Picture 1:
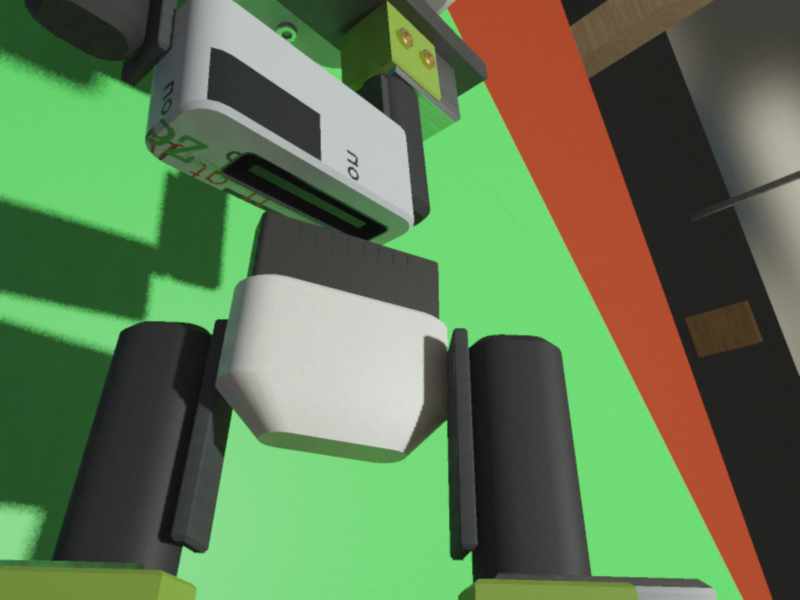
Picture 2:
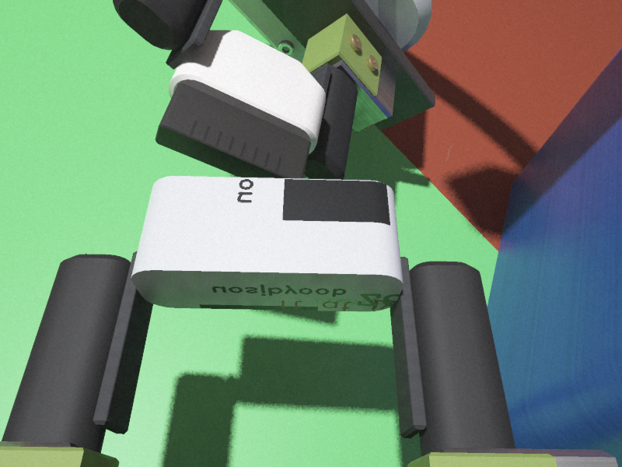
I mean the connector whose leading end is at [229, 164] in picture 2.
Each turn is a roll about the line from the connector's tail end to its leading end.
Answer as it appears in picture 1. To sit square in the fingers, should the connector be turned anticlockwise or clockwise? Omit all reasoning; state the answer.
anticlockwise
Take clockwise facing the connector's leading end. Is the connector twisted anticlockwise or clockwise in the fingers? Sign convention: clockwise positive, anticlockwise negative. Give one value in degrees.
-23.4
